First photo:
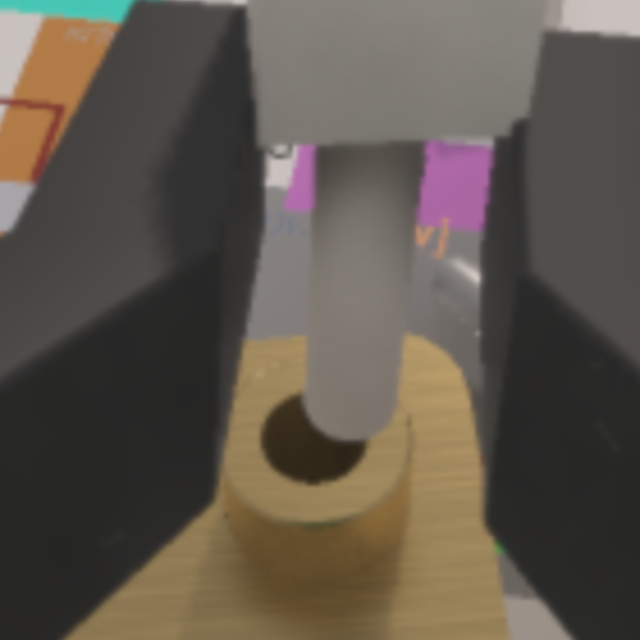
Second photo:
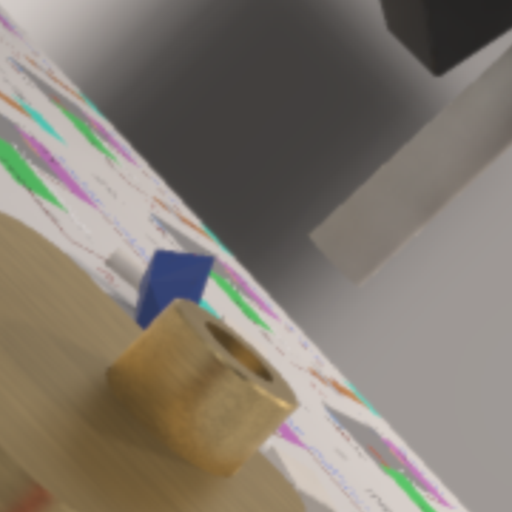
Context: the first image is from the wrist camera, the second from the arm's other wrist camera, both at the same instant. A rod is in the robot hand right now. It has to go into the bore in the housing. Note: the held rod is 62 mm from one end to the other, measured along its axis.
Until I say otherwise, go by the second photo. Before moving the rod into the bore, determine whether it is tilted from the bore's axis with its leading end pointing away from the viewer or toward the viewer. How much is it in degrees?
Away, 2 degrees

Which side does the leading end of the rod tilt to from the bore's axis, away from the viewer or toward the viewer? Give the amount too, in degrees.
Away, 2 degrees
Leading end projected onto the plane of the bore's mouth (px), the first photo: [353, 494]
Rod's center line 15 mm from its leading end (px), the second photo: [437, 165]
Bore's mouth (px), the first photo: [314, 436]

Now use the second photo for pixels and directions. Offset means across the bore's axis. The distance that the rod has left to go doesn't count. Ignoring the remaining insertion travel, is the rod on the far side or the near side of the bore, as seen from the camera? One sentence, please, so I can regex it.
It is on the near side.

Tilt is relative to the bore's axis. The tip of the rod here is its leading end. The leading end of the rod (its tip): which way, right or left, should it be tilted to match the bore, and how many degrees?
Right, 3°
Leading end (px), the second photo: [334, 261]
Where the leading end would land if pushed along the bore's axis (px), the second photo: [235, 364]
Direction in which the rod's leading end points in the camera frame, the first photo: [-0.03, 0.69, 0.72]
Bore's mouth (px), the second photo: [240, 352]
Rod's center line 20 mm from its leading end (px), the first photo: [362, 252]
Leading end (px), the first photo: [350, 400]
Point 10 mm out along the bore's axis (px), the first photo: [310, 375]

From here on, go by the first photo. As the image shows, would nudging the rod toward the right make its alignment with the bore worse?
Yes

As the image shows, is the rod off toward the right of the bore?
Yes

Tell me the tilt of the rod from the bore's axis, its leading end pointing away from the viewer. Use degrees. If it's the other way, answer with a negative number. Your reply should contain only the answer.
0

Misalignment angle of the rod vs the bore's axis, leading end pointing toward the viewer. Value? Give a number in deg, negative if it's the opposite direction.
0
